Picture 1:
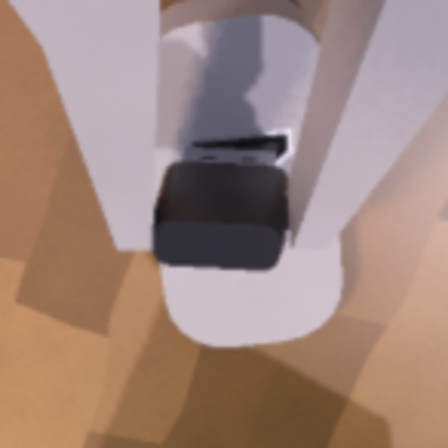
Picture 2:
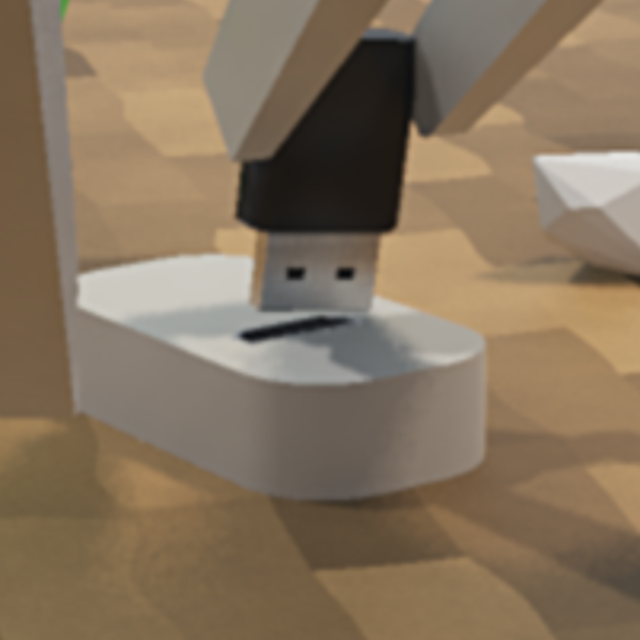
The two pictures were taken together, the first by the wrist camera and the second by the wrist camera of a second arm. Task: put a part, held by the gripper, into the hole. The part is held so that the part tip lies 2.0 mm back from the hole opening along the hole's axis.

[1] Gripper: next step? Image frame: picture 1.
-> Swing the part's tail end 6.7° right and 3.5° away from the camera, pivoting on its tip. Roll it 7.9° counterclockwise, as seen from its tail end. Shift the part 0.22 cm right. Then guide it straight in.
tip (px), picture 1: [229, 162]
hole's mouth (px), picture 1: [242, 152]
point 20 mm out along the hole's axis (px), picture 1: [253, 208]
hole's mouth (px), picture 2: [292, 328]
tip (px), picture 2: [306, 306]
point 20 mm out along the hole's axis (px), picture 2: [290, 149]
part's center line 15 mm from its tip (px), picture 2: [322, 172]
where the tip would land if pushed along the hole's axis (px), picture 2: [306, 324]
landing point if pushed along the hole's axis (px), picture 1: [229, 157]
